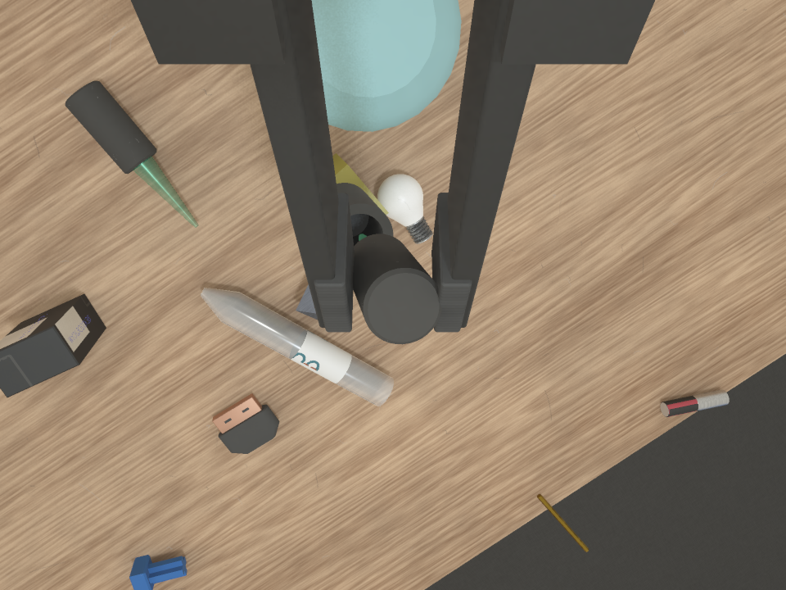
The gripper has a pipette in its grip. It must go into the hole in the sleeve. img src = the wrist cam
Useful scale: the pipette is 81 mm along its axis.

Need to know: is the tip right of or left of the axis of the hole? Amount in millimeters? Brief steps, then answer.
Tip at (361, 236), hole at (360, 237)
Gap along the axis ≈ 4.9 mm
Pushed straight in, it lands at (360, 234)
Its miss has a component of 0.1 px left
Scale that way ≈ 2.68 px/mm
Offset = 0.1 / 2.68 = 0.0 mm
Final answer: 0.0 mm
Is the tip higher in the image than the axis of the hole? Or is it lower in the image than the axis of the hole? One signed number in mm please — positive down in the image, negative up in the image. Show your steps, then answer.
Tip at (361, 236), hole at (360, 237)
Gap along the axis ≈ 4.9 mm
Pushed straight in, it lands at (360, 234)
Its miss has a component of 2.9 px up in the image
Scale that way ≈ 2.64 px/mm
Offset = 2.9 / 2.64 = 1.1 mm
Final answer: -1.1
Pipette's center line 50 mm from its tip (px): (383, 273)
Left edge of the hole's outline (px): (336, 237)
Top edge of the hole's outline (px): (359, 213)
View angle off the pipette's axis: 14 degrees
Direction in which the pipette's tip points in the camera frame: [-0.17, -0.30, 0.94]
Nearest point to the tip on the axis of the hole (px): (362, 239)
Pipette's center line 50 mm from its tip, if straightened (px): (384, 273)
